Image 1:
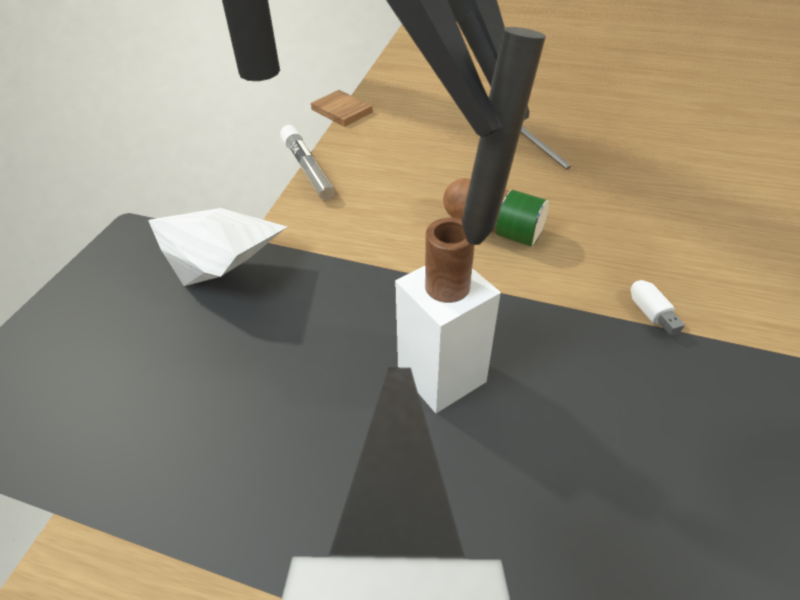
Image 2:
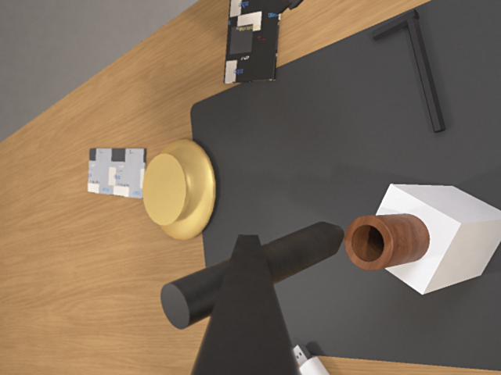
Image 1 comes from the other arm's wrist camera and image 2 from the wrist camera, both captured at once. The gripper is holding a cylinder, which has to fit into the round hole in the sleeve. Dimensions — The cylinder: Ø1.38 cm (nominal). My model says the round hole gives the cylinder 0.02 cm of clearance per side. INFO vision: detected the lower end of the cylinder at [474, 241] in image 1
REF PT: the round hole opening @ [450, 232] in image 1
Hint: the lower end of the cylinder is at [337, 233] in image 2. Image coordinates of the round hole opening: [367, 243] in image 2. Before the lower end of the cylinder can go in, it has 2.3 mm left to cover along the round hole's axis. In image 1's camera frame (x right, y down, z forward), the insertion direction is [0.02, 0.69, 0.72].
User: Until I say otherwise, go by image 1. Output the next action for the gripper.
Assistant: Tilt the cylinder's back end 7° left and 11° closer to the camera, pivoting on its tip. Shift the cylinder 10 mm left and 7 mm farther from the camera. Then push it straight in.
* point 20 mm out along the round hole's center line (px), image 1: [453, 193]
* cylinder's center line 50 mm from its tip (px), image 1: [503, 120]
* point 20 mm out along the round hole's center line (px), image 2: [337, 247]
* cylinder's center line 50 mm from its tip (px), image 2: [246, 274]
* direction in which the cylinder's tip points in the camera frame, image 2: [0.71, -0.20, 0.67]
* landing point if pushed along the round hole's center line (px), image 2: [341, 232]
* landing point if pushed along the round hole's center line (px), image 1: [473, 245]
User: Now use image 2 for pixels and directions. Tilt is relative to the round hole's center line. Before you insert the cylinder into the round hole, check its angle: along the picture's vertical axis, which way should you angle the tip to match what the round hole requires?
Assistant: Down
